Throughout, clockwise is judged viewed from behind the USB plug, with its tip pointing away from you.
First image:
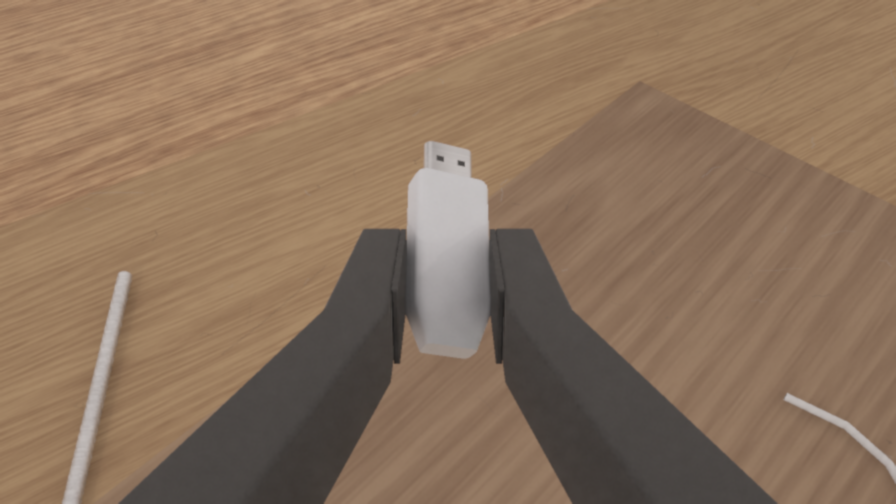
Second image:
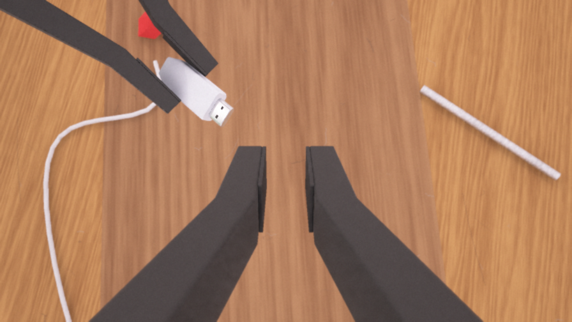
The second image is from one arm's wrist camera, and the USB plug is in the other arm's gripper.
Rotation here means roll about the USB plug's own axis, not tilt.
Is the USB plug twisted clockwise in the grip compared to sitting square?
Yes
